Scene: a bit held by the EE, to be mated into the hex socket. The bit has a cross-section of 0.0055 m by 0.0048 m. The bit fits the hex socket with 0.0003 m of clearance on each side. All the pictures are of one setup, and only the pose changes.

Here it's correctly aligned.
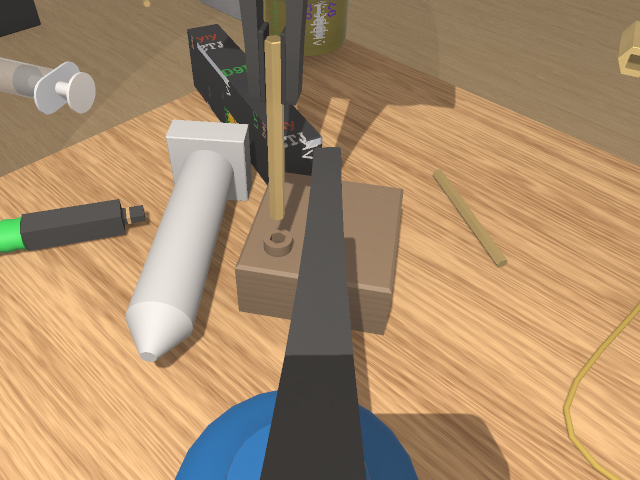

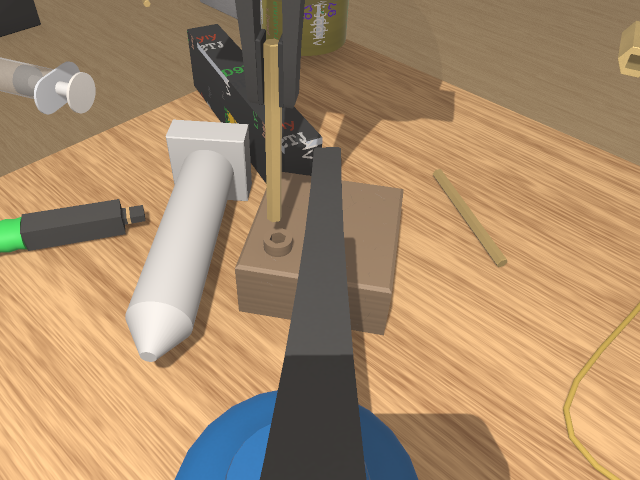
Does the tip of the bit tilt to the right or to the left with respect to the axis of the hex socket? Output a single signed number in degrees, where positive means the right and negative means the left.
-0.6
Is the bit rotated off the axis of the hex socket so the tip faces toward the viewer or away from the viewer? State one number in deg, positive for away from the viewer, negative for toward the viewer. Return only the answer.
-2.4
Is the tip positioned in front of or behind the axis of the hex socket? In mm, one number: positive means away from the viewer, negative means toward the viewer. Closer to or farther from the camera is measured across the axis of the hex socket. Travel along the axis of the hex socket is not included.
+2.5
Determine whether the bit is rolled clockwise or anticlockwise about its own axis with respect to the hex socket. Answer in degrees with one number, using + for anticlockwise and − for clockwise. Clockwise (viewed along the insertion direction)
0.0
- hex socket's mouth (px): (277, 237)
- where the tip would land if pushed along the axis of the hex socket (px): (274, 233)

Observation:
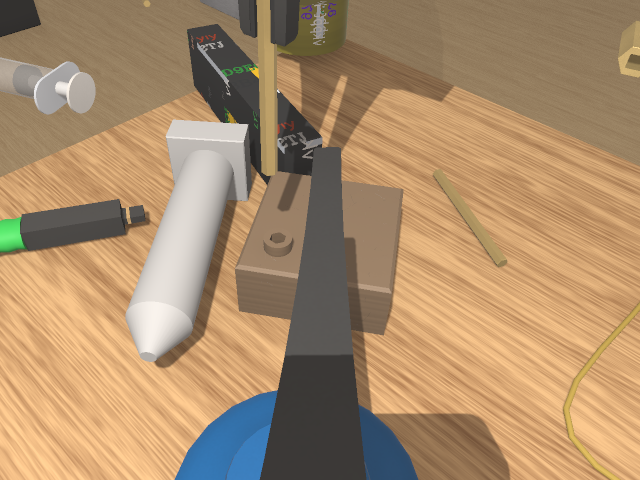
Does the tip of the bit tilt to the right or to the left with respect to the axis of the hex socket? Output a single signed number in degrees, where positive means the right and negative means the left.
-0.6
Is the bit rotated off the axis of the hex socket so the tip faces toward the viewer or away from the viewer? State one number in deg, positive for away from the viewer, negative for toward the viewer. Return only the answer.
-0.5
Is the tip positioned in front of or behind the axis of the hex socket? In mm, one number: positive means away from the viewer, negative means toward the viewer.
+2.6
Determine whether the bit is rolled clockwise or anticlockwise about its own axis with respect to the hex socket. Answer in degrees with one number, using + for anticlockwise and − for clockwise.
-5.3
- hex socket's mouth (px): (277, 237)
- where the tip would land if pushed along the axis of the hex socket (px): (271, 233)

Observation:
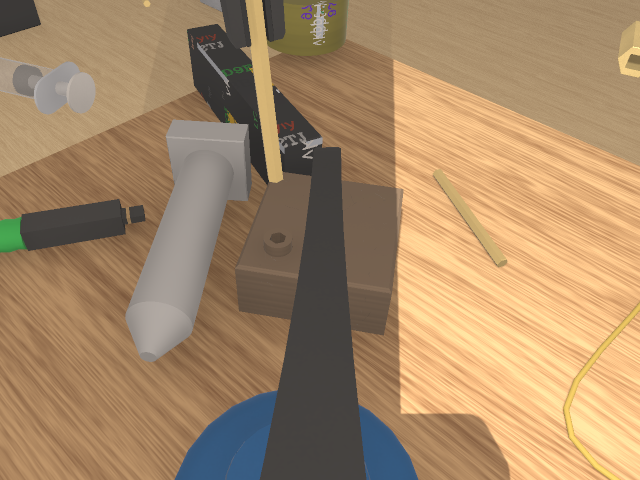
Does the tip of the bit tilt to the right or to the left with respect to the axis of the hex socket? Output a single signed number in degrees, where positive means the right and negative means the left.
+5.1
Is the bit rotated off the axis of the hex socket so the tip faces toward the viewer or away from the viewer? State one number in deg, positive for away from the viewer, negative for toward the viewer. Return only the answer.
-3.0
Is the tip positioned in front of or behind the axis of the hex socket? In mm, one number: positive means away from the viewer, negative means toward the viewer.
-1.3
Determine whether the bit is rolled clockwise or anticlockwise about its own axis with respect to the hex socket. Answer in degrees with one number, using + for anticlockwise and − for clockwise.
+22.2
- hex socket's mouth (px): (277, 237)
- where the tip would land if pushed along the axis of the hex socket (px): (276, 240)

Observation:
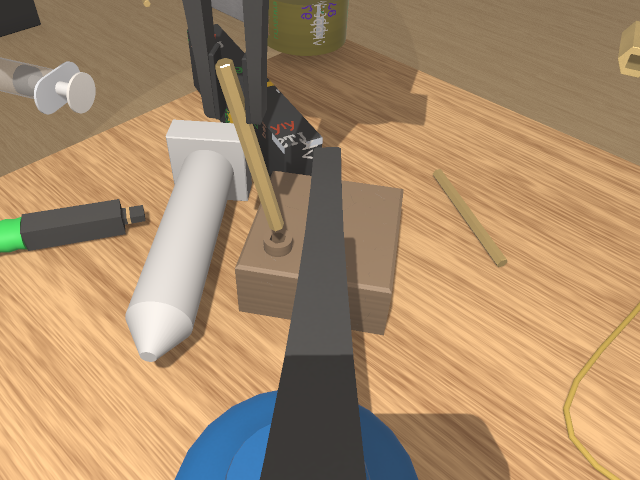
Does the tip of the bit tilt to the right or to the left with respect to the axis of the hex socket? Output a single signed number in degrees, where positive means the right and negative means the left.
+12.5
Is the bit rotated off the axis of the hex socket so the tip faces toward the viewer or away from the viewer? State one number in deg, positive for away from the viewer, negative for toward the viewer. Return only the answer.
+0.7
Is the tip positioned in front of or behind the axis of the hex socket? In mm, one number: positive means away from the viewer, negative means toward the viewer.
-0.3
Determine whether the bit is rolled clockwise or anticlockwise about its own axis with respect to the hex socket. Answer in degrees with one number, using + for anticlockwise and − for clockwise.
0.0
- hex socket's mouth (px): (277, 237)
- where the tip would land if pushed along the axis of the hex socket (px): (277, 238)

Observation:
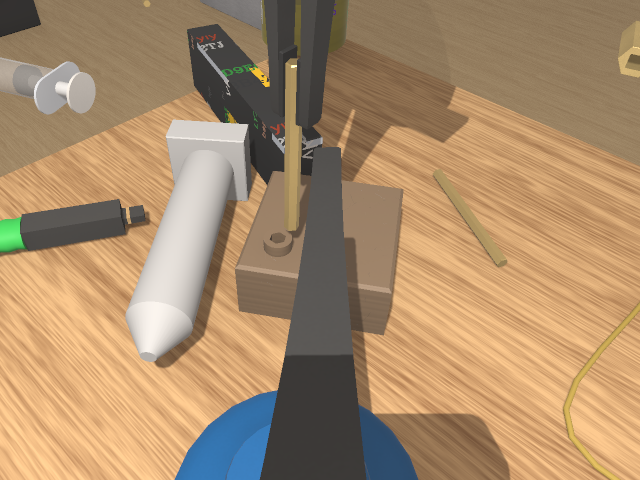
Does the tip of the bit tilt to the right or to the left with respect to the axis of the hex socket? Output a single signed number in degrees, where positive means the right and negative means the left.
-0.7
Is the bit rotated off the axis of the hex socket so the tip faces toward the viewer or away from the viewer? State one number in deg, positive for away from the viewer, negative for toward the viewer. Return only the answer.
+0.9
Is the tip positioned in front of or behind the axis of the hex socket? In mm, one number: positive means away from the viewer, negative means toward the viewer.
+2.4
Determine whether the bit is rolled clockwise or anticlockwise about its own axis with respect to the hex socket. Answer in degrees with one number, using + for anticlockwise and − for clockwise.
-11.7
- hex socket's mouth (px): (277, 237)
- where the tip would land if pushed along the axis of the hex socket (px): (291, 233)

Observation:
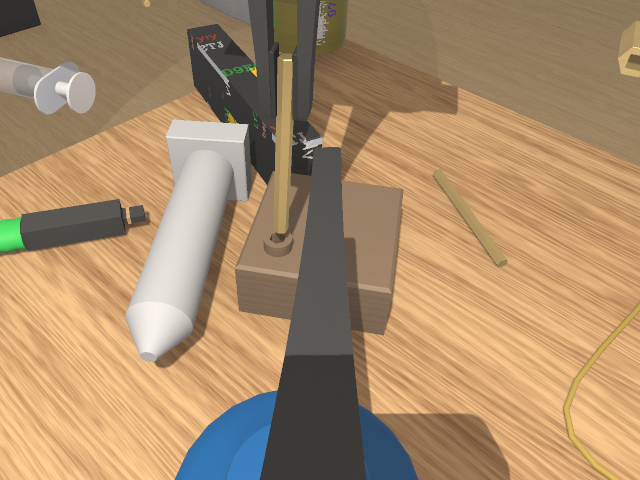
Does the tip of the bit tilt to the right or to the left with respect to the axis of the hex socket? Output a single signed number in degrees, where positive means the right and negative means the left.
-2.2
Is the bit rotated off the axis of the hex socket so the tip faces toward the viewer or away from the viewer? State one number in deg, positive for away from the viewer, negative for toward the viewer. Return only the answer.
-2.8
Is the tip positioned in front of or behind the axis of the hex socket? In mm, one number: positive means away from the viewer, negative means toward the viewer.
-0.4
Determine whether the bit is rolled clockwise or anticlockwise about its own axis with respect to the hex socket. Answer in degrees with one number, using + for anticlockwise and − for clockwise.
-9.9
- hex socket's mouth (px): (277, 237)
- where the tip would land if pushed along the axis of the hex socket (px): (280, 238)

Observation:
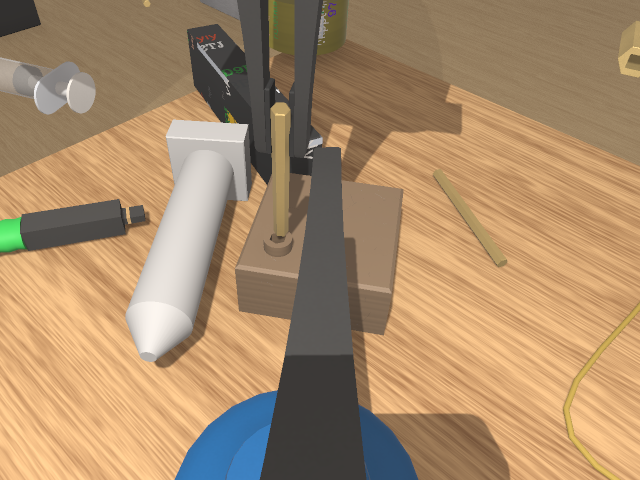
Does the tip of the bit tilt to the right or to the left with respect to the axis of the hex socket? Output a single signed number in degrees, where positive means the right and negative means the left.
-0.2
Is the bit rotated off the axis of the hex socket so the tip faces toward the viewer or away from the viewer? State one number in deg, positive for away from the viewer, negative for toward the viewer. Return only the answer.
+15.9
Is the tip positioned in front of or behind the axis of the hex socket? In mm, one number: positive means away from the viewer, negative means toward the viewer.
+2.9
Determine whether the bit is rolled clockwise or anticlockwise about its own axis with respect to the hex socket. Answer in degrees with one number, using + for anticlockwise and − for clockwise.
-20.3
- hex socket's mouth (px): (277, 237)
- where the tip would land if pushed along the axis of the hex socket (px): (281, 232)
